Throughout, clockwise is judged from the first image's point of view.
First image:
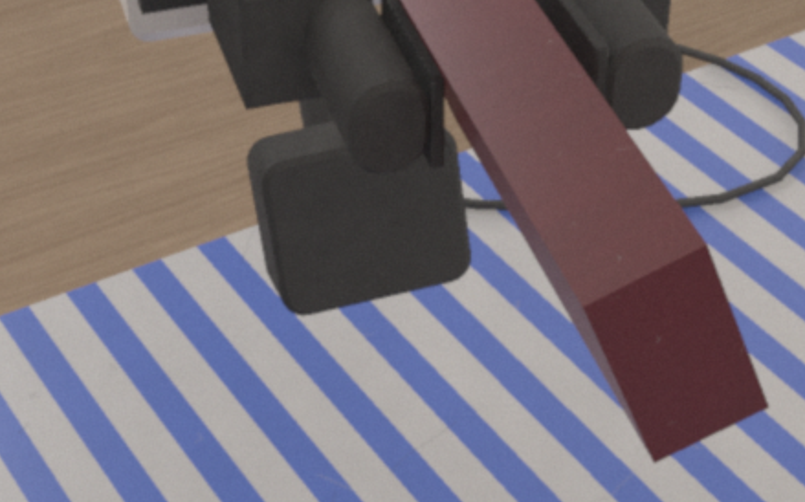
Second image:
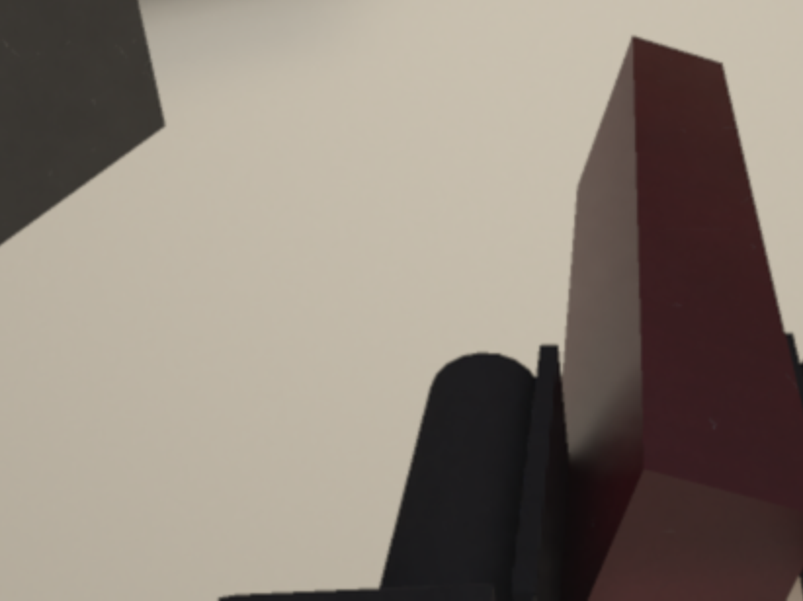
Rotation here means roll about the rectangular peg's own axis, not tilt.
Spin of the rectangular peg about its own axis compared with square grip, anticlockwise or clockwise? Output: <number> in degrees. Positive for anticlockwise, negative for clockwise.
22
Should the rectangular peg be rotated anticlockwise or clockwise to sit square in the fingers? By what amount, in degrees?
clockwise, 22°
